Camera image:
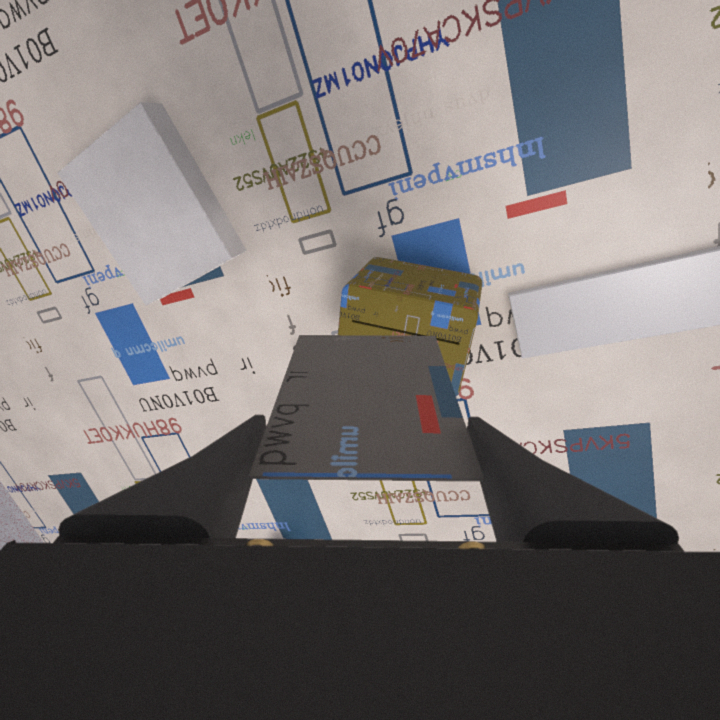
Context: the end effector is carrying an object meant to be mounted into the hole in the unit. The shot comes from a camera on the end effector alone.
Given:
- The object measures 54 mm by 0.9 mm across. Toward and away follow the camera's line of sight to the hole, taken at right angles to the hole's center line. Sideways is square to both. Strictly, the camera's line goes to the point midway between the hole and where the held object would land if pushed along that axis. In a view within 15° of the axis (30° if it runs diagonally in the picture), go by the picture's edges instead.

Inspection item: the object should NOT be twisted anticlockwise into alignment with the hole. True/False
True
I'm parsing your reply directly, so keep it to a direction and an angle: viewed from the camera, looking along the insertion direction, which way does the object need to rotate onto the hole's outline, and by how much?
clockwise 7°
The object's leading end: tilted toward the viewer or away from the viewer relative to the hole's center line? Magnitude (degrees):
8 degrees away
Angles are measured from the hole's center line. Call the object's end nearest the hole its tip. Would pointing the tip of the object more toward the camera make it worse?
No
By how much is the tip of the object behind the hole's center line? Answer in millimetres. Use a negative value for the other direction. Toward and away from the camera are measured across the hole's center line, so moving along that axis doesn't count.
-11.6
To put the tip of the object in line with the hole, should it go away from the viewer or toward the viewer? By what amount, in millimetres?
11.6 mm away
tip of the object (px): (367, 336)
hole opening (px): (404, 332)
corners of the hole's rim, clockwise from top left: (354, 320), (457, 342), (456, 344), (353, 322)
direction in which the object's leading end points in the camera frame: [0.02, -0.43, 0.90]
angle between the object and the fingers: 0 degrees
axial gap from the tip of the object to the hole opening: 45.3 mm
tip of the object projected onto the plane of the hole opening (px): (391, 299)
